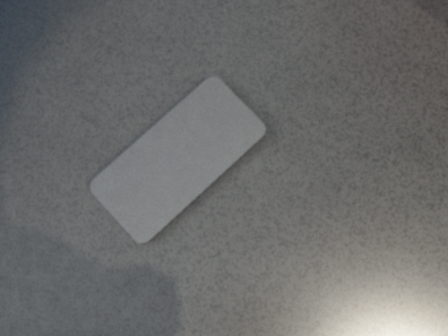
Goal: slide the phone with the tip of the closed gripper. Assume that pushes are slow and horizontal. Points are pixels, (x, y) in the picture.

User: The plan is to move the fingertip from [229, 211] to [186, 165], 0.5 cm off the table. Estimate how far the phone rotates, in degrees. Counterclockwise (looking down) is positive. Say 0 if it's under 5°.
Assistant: 0
